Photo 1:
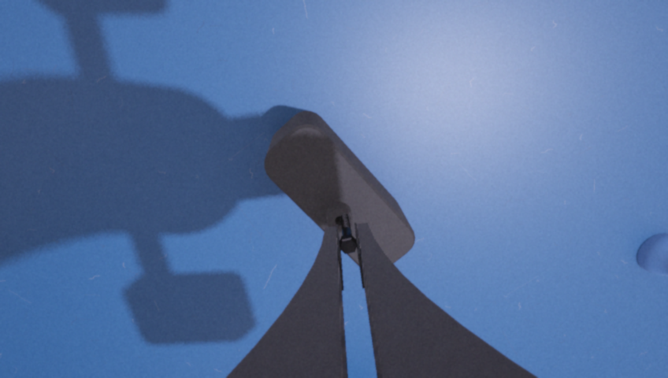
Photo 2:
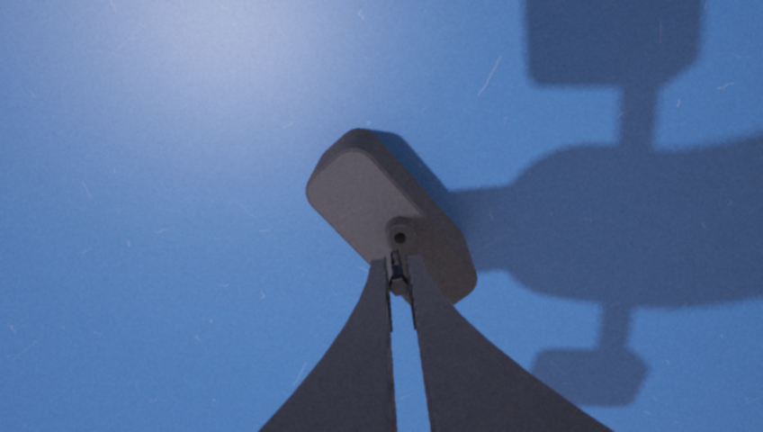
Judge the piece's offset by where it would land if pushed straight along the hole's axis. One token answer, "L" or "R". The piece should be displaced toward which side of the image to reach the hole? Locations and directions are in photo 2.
R
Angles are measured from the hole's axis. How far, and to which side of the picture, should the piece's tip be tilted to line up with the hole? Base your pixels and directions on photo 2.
2° to the right
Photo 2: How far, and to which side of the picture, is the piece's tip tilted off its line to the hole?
2° to the left
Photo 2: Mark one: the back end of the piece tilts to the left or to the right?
right
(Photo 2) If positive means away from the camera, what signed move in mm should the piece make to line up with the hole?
-4 mm
